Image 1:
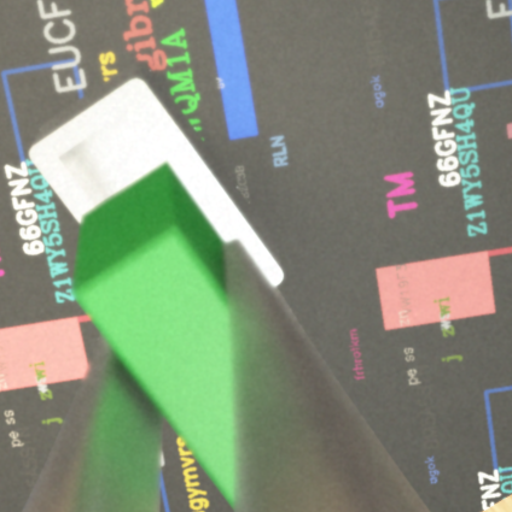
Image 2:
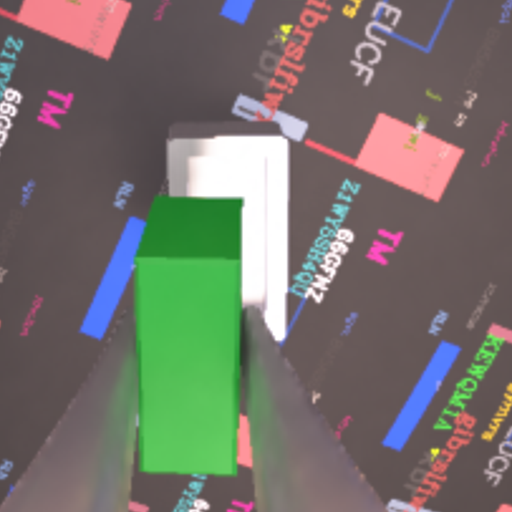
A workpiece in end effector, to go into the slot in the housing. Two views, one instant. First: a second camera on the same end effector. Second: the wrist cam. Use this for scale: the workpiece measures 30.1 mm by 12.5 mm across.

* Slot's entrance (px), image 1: (157, 215)
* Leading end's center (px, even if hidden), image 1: (193, 281)
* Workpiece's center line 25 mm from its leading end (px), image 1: (207, 375)
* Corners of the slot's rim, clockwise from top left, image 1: (57, 157), (133, 106), (255, 272), (180, 320)
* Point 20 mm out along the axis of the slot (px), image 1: (152, 271)
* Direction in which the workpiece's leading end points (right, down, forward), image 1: [-0.05, -0.20, 0.98]
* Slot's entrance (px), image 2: (228, 244)
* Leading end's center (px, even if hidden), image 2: (199, 293)
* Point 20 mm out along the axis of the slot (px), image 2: (233, 290)
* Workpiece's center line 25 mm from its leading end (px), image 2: (187, 374)
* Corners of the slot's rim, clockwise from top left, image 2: (187, 157), (267, 156), (266, 324), (191, 326)
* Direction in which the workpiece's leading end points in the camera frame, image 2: [0.07, -0.25, 0.97]
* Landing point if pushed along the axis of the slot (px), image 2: (198, 233)
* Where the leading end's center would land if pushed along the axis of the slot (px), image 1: (194, 207)

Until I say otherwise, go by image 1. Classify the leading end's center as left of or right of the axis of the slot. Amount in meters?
Right, 0.005 m

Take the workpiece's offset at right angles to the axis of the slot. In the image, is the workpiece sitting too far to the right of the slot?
Yes

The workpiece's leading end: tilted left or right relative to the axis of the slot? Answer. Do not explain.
Left

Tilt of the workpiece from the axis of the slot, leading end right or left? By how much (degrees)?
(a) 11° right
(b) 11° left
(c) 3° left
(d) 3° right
c

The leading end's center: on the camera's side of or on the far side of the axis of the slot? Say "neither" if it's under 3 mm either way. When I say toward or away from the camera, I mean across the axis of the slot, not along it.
neither

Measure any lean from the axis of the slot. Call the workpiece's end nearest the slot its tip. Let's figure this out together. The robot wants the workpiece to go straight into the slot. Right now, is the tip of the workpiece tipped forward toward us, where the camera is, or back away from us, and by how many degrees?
Back away from us, 2 degrees.

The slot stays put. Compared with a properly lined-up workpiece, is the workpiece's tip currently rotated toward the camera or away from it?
The tip is rotated 2° away from the camera.

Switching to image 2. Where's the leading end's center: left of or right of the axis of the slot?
Left

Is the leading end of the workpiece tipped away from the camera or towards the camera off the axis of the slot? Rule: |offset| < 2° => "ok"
ok
